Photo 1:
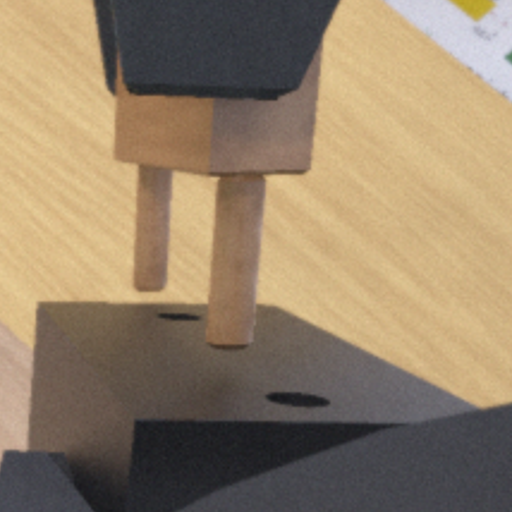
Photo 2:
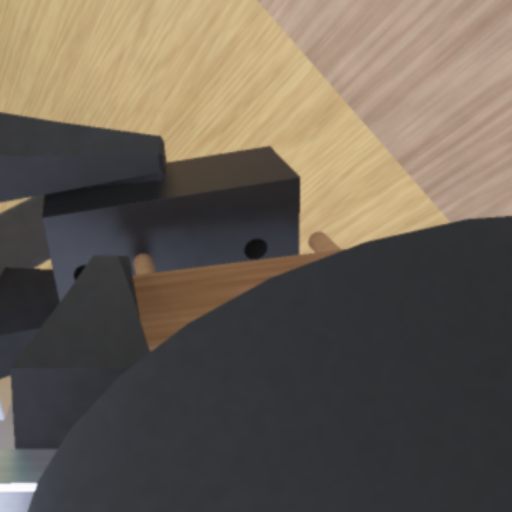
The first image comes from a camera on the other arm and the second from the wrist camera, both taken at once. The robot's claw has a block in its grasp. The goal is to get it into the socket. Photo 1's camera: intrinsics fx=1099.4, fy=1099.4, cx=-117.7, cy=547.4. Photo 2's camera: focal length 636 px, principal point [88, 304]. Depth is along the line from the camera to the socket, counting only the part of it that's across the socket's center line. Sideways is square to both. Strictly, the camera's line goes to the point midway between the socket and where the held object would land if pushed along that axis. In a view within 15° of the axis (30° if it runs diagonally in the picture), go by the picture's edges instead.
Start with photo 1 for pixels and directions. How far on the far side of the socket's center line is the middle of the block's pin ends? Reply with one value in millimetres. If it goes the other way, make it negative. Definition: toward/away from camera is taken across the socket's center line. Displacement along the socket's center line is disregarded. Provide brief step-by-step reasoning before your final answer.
Photo 1: leading end at [183, 314], socket at [228, 351]
Photo 2: leading end at [229, 250], socket at [169, 262]
Let g be the gap along the axis, d the offset away from photo 1's camera, and s the offset to the right in photo 1
s ≈ -5.1 mm
In photo 1 it looks 3.6 mm out along the axis: 0.98 g + 0.19 d = 3.6
In photo 2 it looks 13.4 mm across the axis (right is positive): 0.89 d - 0.45 s = 13.4
Solving: g = 1.3 mm, d = 12.5 mm
Final answer: 12.5

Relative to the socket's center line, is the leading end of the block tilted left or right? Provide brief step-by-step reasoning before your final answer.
Leading end at [183, 314]
20 mm back along its center line: [194, 124]
If it were straight, that would be at [205, 124]
The difference has a component of 10.6 px left
At about 9.77 px/mm, that's 10.6 / 9.77 = 1.1 mm
Its rear end leans asin(1.1 / 20) = 3° that way, so its leading end points right
Final answer: right

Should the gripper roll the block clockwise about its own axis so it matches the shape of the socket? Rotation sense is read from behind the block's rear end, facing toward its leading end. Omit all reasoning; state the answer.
no

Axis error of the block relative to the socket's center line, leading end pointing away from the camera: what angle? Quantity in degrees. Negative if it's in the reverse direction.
0

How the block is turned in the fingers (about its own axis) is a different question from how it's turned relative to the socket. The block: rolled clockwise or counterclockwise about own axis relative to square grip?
counterclockwise
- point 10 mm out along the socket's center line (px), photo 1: [242, 250]
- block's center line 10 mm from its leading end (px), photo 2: [240, 268]
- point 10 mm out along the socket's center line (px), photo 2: [176, 282]
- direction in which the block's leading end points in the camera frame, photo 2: [-0.04, -0.45, 0.89]
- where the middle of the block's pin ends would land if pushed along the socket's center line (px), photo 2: [228, 248]
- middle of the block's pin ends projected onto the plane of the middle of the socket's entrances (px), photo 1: [181, 326]

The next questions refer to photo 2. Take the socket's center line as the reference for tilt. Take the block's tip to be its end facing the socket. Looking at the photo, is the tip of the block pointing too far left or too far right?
It's pointing too far left.

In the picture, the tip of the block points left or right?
left
